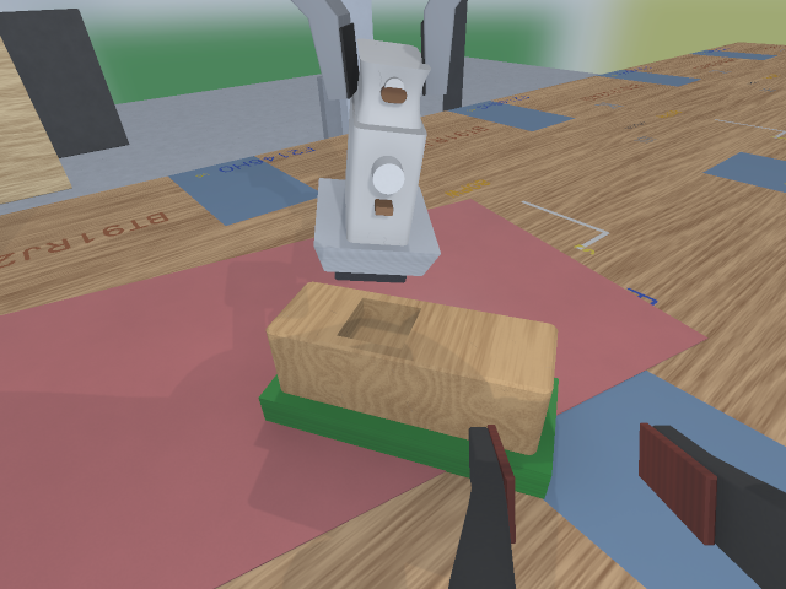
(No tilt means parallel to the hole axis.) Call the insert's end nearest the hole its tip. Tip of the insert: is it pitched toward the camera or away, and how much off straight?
Away, 3°
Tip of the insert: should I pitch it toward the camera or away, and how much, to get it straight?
Toward, 3°
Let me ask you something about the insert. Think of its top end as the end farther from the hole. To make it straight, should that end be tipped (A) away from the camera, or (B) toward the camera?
A
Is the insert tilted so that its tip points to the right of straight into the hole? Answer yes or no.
no
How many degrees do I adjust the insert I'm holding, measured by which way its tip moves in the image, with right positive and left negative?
9°
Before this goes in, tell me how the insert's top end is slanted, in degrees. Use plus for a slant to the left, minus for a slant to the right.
-9°
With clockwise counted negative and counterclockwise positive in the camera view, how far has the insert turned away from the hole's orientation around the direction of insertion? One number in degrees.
+25°
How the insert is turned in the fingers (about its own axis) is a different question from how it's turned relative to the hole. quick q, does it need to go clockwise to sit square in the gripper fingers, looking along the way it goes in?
yes
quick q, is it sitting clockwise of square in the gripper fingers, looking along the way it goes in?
no
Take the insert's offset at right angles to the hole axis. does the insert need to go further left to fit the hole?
no
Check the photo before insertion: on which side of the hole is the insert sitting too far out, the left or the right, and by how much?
The left, 2.9 mm
